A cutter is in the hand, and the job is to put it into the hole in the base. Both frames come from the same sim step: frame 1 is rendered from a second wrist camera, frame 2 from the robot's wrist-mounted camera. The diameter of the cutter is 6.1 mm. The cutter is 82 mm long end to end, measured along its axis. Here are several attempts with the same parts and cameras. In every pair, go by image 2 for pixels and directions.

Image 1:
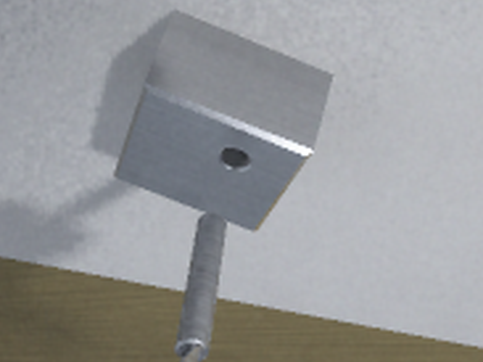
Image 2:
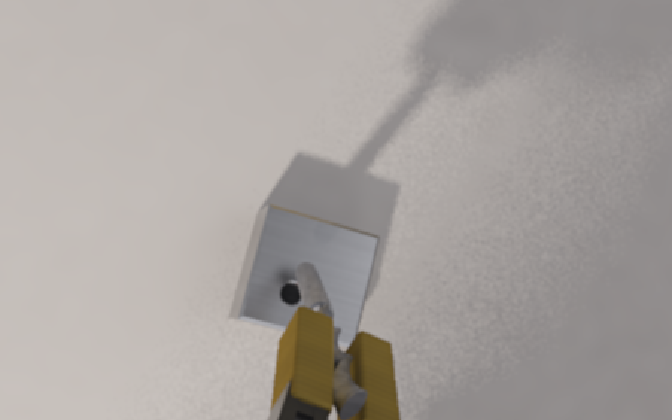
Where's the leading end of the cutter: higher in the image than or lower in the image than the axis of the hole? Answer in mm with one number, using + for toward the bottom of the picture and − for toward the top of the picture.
-5.8
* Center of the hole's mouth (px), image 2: (291, 293)
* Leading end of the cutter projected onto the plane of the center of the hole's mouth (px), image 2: (295, 274)

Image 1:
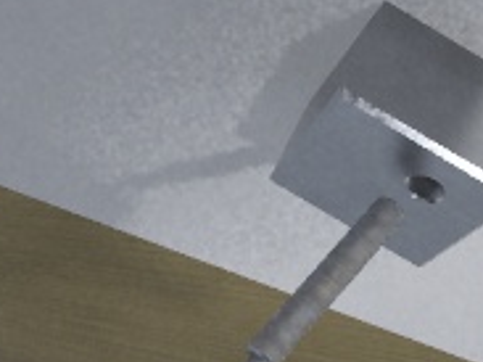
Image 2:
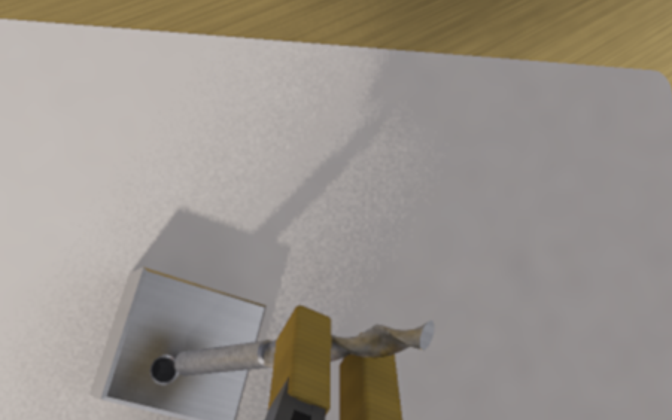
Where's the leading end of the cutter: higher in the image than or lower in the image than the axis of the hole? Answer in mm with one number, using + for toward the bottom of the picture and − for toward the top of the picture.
-1.7
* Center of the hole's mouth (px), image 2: (164, 370)
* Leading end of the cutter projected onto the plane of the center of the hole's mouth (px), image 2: (179, 363)

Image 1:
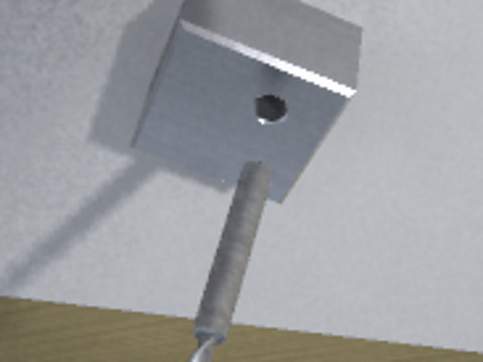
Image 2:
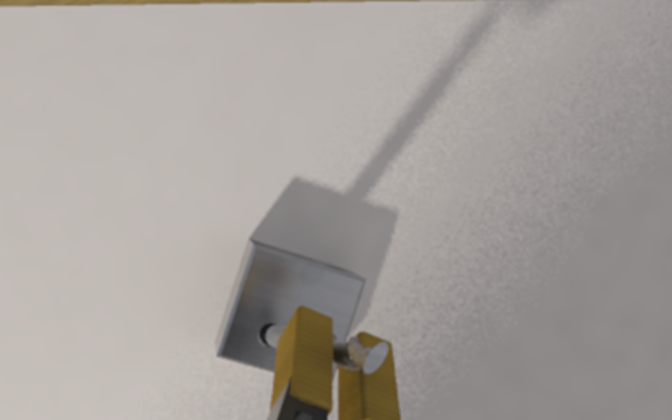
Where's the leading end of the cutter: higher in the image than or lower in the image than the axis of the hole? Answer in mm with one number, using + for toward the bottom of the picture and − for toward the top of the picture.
-2.7
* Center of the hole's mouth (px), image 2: (270, 334)
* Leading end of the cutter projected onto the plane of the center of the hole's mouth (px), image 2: (271, 325)
